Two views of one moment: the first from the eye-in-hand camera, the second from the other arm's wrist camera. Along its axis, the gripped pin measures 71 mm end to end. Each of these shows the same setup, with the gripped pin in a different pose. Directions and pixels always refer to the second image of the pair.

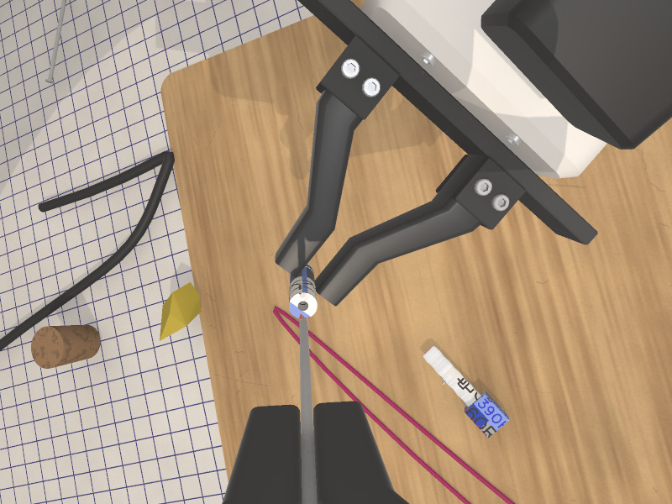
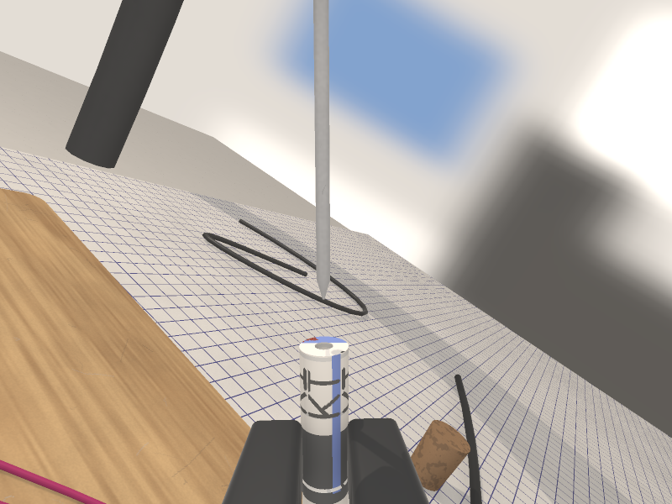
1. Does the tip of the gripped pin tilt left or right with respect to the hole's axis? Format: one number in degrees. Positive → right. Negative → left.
0

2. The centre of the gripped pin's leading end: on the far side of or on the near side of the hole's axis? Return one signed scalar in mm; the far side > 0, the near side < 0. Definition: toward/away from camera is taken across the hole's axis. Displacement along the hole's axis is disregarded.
0

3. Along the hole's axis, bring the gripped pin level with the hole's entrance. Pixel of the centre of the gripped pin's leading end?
(323, 345)

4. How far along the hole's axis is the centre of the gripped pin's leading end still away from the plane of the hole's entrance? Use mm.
9 mm

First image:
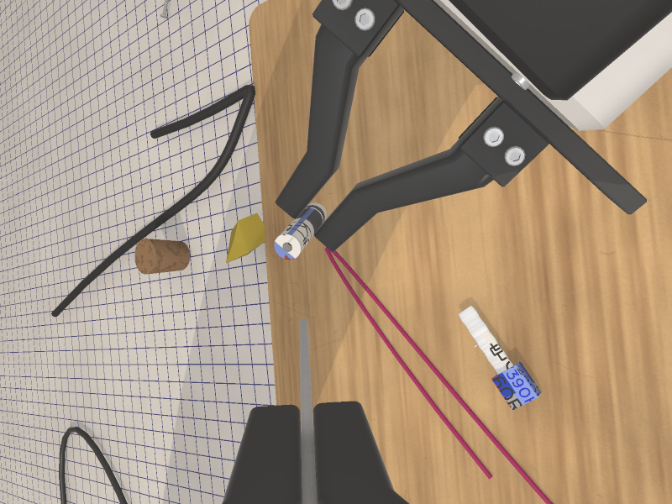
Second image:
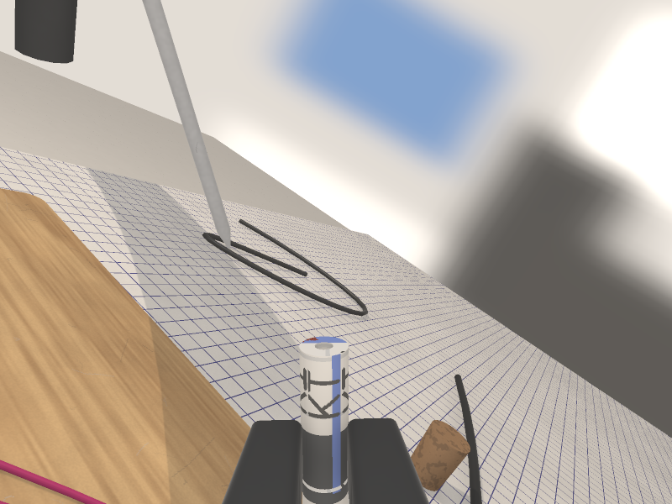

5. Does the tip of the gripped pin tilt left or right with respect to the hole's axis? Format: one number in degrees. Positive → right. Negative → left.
11

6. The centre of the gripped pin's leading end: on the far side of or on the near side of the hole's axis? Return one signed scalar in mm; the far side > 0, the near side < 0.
6

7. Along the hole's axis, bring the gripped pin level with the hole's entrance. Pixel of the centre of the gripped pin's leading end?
(233, 336)

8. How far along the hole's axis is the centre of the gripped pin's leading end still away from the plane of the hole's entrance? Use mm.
17 mm

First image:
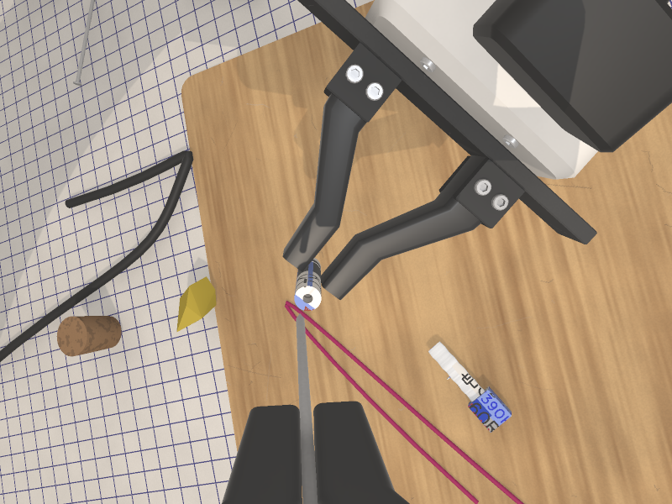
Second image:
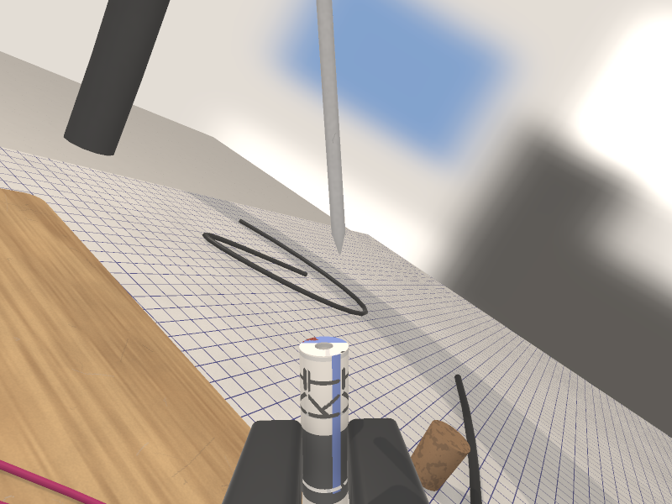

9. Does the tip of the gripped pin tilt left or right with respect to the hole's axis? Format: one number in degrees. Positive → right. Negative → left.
3

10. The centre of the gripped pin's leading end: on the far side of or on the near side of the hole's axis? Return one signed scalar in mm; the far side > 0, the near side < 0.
0

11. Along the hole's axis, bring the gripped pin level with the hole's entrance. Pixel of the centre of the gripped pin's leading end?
(339, 346)

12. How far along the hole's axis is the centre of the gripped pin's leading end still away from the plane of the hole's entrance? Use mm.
17 mm

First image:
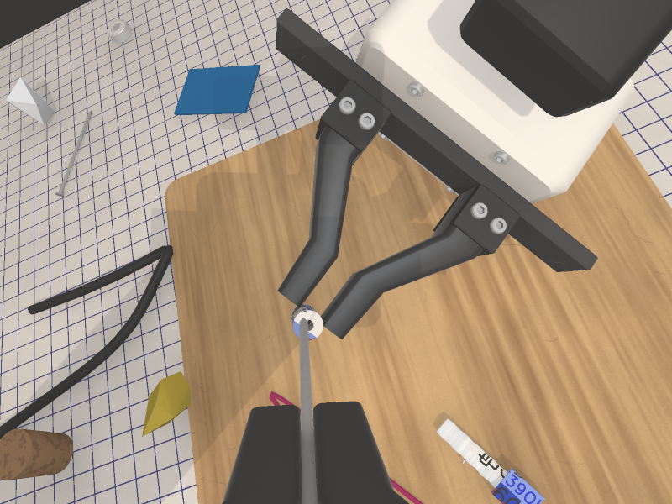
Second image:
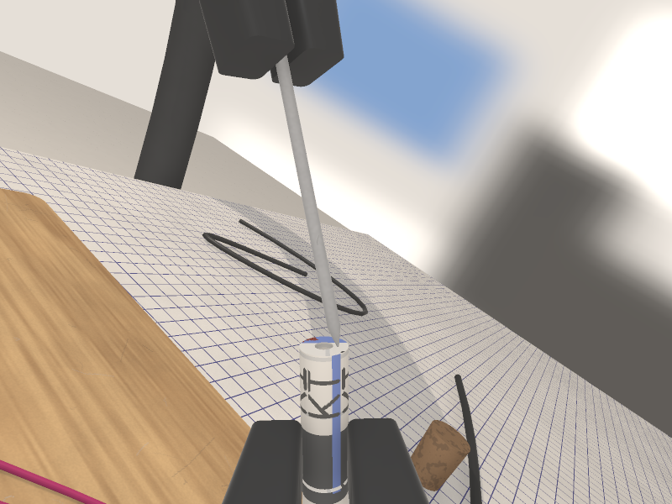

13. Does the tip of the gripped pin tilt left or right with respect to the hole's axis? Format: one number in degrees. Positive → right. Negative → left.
11

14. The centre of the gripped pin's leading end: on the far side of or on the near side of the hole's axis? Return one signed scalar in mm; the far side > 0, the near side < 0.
-1

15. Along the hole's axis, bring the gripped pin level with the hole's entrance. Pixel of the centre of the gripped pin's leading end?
(337, 347)

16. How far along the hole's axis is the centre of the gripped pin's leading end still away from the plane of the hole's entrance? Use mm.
0 mm

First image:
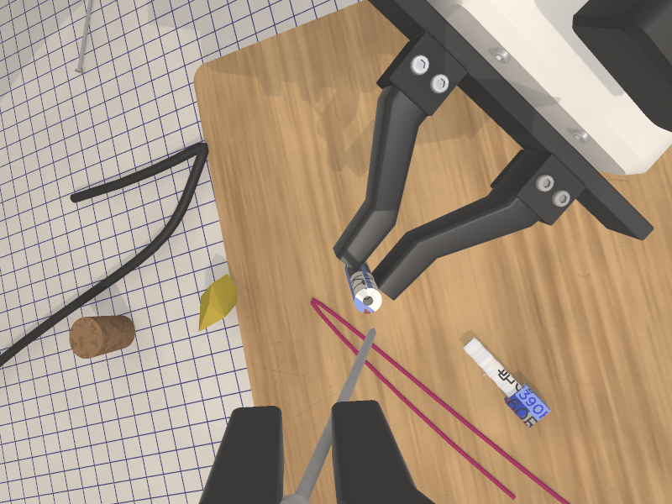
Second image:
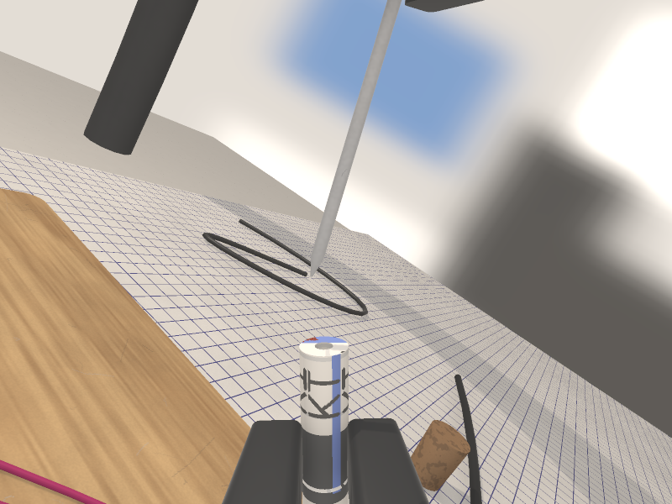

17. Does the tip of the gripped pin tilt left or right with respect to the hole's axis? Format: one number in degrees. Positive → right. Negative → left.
-17

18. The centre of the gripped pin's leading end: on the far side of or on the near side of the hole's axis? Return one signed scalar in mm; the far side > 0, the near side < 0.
2

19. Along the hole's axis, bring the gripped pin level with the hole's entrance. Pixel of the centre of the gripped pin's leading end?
(312, 340)

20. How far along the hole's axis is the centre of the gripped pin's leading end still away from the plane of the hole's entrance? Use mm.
12 mm

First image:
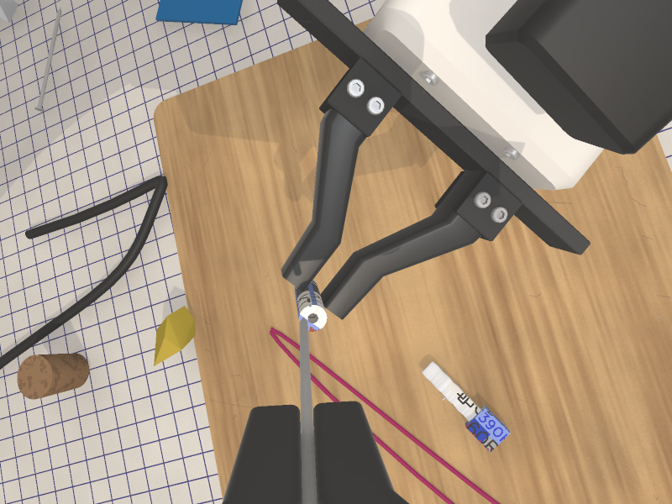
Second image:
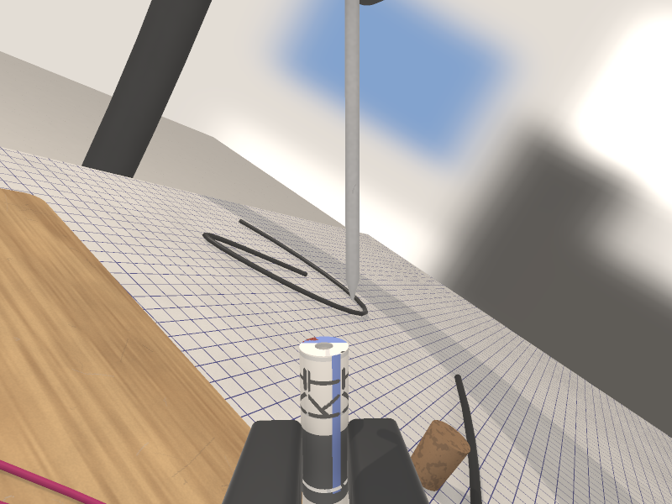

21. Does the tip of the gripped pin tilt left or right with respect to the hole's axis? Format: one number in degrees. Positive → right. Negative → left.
0

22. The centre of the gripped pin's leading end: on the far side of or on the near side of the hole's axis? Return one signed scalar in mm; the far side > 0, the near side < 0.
-1

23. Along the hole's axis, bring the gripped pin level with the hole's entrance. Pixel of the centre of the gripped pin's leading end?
(352, 347)

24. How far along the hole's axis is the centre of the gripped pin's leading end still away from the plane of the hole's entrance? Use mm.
9 mm
